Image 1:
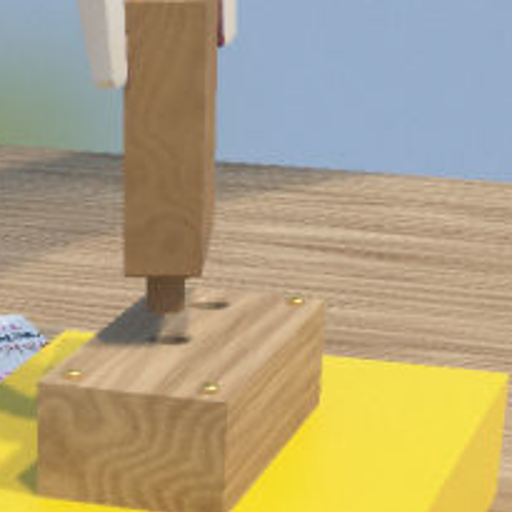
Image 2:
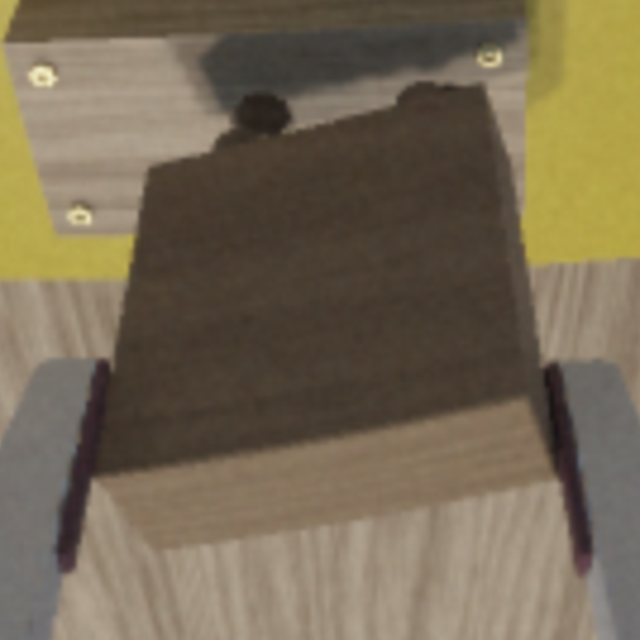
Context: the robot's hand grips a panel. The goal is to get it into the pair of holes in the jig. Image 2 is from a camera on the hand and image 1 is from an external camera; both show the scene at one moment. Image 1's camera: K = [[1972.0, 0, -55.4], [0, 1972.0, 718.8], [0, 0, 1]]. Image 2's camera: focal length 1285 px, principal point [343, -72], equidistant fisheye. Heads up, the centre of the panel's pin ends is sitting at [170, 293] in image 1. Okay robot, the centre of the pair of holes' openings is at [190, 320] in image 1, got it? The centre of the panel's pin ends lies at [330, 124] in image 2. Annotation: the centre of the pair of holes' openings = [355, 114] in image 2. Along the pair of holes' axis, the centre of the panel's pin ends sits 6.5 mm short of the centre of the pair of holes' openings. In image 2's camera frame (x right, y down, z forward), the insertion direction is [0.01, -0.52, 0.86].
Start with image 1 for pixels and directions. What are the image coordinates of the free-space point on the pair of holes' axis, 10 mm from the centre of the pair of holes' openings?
[191, 274]

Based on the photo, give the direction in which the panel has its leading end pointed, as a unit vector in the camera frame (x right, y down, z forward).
[0.04, 0.90, 0.44]

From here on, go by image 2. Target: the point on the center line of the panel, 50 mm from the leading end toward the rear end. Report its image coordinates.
[326, 396]

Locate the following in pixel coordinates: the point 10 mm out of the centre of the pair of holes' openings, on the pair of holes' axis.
[354, 158]

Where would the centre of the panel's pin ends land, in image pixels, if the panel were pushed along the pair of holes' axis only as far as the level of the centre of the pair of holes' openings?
[331, 96]

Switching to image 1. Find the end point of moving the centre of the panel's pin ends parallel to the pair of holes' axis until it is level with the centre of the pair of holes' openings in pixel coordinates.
[169, 322]

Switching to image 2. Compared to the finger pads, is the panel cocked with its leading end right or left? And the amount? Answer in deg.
0.0°

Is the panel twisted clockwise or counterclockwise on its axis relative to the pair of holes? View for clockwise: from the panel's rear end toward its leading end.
Counterclockwise

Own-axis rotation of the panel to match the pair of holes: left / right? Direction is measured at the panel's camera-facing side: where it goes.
Right

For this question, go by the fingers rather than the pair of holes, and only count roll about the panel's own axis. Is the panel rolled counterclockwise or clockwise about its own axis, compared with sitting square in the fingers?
Counterclockwise

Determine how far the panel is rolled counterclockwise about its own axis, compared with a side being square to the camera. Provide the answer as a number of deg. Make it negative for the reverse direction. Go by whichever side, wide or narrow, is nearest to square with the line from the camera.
19.1

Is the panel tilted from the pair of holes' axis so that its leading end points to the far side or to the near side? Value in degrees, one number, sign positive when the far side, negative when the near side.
1.3

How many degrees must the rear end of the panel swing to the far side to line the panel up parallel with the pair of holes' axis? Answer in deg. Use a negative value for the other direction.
1.3

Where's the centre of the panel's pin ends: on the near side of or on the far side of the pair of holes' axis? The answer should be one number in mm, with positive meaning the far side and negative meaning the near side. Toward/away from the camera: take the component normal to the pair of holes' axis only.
-3

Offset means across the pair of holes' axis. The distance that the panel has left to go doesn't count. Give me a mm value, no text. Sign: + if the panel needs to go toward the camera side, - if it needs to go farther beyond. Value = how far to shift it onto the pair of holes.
-3

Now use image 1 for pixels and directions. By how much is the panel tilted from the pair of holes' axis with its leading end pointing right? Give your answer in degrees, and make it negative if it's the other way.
0.9

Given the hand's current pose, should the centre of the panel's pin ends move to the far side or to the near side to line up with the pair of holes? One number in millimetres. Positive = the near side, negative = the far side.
-2

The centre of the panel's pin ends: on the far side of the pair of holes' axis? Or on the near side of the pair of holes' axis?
Near side
